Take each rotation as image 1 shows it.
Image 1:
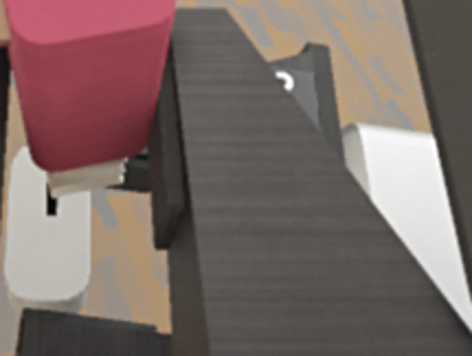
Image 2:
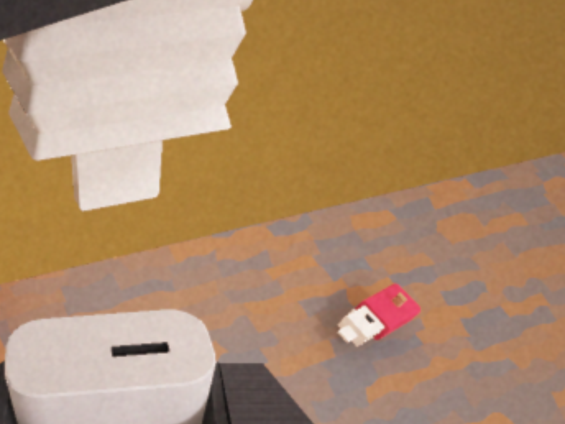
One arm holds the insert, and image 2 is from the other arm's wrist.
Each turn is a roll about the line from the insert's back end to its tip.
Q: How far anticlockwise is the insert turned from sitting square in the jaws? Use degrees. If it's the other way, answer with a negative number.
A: 13
